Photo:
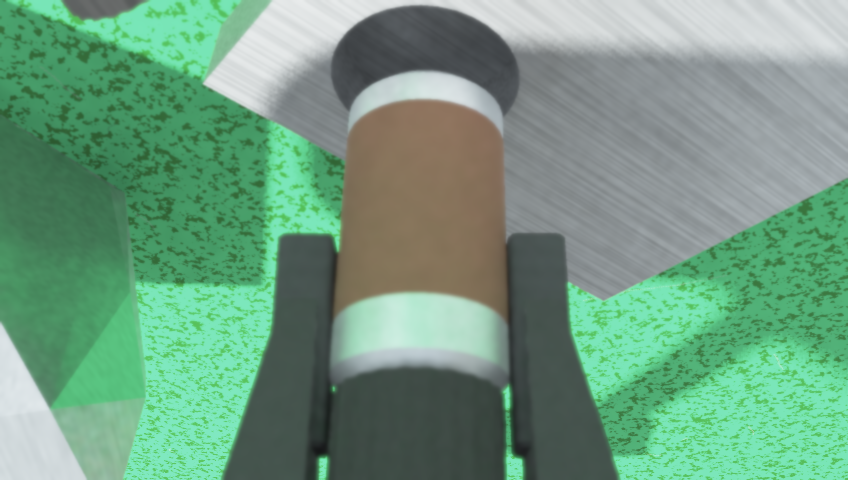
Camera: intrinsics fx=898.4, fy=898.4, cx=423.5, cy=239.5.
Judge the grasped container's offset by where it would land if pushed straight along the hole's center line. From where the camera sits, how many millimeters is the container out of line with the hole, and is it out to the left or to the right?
1 mm, to the right
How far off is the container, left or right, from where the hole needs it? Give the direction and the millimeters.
1 mm right
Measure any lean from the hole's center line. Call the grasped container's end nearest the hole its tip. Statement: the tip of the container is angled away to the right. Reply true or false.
false
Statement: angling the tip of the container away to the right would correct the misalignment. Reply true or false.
true
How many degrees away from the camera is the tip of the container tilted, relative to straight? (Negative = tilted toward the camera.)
-6.3°
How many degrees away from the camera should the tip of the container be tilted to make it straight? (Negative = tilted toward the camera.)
6.3°
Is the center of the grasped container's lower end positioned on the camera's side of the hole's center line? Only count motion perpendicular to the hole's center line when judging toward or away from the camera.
no
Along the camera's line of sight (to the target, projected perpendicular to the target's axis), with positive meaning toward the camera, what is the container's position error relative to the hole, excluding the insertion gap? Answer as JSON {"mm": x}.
{"mm": -5}
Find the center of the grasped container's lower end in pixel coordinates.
(426, 110)
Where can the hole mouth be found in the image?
(424, 80)
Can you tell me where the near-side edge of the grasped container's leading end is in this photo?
(430, 70)
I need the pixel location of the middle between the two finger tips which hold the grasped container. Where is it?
(421, 244)
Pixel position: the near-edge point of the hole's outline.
(431, 5)
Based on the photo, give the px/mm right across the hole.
7.4
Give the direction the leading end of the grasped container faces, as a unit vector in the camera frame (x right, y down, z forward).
[0.02, -0.87, 0.49]
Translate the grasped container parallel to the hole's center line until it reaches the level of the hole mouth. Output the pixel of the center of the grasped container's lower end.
(426, 104)
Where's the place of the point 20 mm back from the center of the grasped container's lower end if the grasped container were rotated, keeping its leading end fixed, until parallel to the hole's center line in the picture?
(415, 226)
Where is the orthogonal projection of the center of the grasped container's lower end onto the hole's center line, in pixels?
(424, 86)
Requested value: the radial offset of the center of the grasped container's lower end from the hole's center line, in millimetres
5
